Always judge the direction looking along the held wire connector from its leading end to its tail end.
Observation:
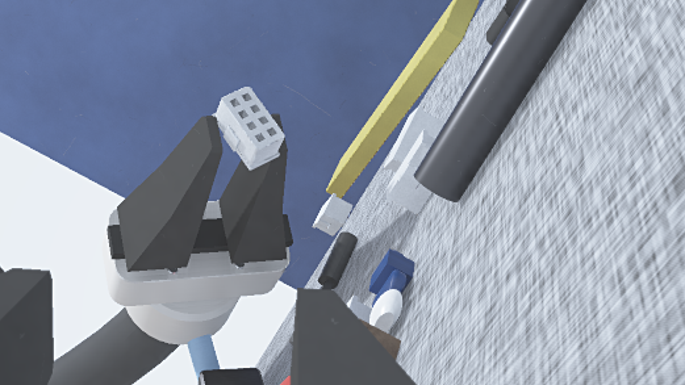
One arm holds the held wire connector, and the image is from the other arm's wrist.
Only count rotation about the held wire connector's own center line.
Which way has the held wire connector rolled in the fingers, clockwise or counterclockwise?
counterclockwise
